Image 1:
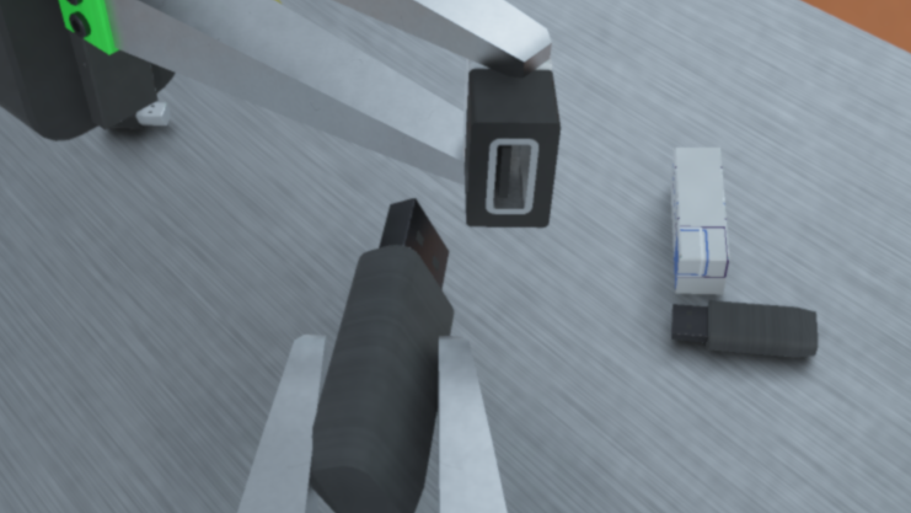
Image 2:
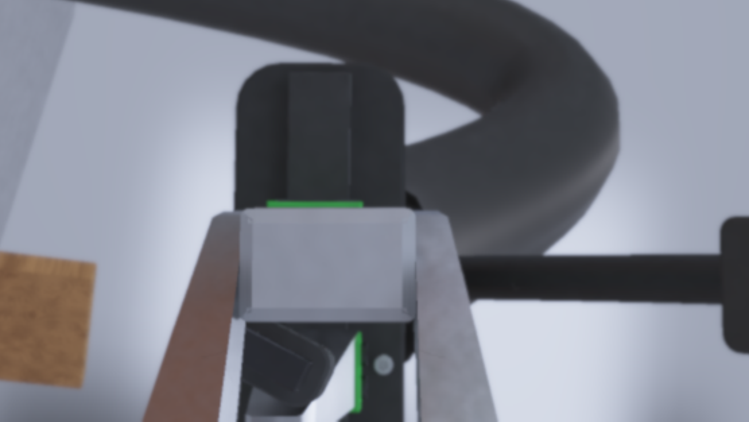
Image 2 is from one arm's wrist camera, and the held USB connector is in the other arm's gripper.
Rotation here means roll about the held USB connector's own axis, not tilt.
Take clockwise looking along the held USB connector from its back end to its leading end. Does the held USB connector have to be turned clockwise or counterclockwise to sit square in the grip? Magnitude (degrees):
Clockwise, 27°
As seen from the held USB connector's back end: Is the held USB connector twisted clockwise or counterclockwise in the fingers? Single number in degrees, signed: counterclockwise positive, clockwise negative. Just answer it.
27
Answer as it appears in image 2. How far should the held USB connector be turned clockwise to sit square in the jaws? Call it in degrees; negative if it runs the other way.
-27
